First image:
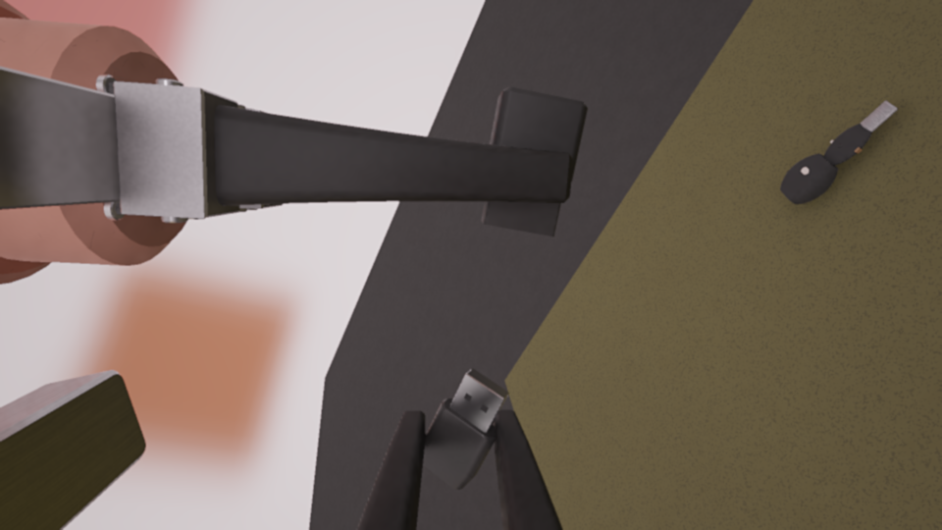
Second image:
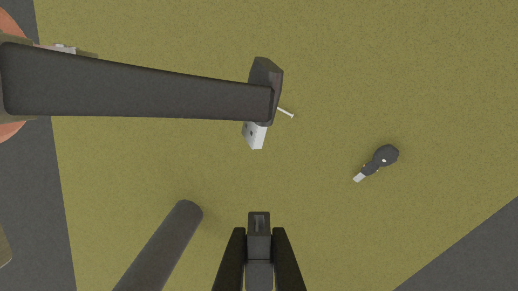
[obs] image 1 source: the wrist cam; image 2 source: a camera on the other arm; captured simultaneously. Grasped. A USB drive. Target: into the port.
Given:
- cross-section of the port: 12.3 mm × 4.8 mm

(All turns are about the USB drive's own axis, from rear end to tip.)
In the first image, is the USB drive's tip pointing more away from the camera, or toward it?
Toward
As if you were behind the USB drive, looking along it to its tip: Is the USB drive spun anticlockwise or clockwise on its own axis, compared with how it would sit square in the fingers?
Anticlockwise
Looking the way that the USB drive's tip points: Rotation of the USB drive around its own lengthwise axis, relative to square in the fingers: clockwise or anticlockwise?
Anticlockwise
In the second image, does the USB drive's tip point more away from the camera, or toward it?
Away
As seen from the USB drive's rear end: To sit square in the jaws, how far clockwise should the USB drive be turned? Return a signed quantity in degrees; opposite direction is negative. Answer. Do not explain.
28
